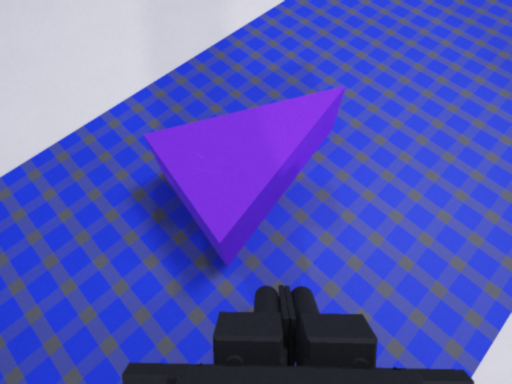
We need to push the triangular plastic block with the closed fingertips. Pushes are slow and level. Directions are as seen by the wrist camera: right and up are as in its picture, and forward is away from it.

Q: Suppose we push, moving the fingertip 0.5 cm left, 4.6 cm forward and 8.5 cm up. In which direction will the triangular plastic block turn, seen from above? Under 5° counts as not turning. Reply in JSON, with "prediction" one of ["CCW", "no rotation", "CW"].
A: {"prediction": "CCW"}

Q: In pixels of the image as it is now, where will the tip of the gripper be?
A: (267, 132)

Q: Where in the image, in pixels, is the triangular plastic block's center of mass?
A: (242, 167)

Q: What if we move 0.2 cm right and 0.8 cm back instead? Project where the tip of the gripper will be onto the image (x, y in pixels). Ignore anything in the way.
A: (290, 315)
